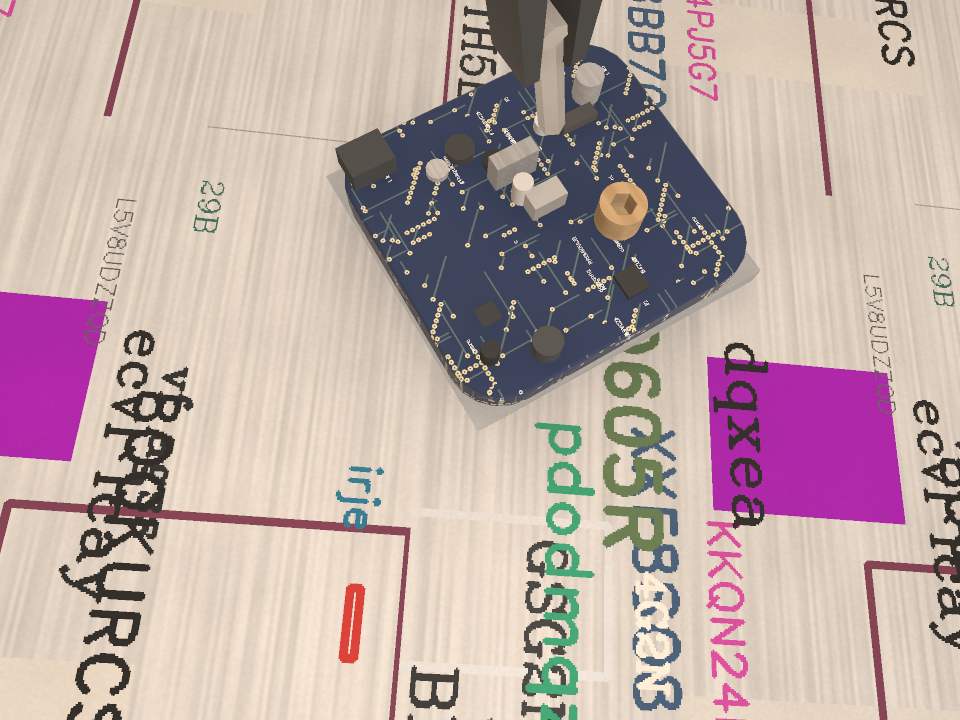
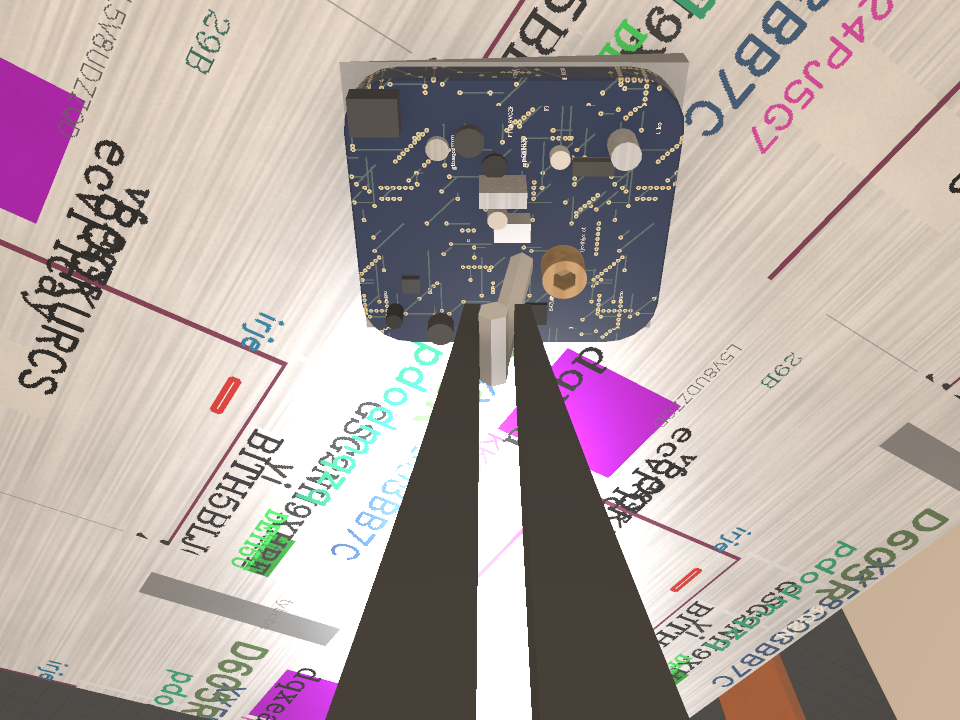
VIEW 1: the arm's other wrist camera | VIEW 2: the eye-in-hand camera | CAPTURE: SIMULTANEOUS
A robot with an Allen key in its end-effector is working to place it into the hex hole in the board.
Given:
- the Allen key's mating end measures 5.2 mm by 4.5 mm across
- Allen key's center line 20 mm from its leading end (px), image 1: [548, 70]
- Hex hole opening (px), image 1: [623, 203]
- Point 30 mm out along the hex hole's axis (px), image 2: [576, 360]
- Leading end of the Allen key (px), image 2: [522, 262]
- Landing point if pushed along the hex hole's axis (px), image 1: [542, 170]

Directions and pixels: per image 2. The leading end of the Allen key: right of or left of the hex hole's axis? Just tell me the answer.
Left

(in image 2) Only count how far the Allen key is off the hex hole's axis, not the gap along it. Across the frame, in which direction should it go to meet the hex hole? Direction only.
right
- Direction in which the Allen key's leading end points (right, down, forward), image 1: [0.10, 0.19, 0.98]
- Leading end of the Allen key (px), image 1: [551, 124]

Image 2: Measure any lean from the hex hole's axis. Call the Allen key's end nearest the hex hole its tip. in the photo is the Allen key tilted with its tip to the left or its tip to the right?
right

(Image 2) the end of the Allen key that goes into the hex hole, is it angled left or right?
right
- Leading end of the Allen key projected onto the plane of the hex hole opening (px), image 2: [519, 221]
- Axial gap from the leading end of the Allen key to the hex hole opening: 17 mm

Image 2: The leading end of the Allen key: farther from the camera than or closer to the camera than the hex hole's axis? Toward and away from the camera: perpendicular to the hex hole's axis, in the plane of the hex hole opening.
Closer

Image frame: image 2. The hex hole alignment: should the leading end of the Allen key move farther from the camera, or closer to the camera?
Farther
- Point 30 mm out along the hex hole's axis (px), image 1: [657, 121]
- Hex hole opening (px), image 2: [564, 280]

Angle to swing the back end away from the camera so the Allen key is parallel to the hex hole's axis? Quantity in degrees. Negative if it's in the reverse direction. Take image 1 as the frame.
9

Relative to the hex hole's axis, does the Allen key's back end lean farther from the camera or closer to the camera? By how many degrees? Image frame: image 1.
9 deg closer
